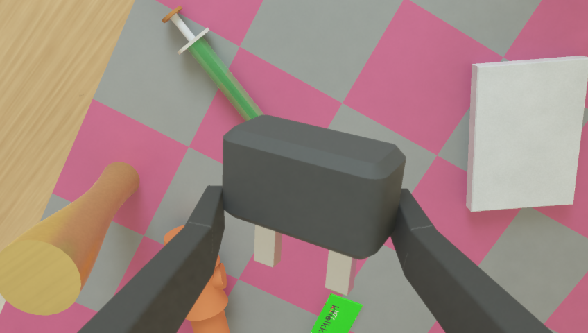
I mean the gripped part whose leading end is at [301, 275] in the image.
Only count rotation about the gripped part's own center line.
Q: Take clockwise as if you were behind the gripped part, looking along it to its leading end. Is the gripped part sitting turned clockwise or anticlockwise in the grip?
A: clockwise
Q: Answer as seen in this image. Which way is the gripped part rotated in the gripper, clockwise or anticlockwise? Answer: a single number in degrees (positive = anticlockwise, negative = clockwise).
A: -29
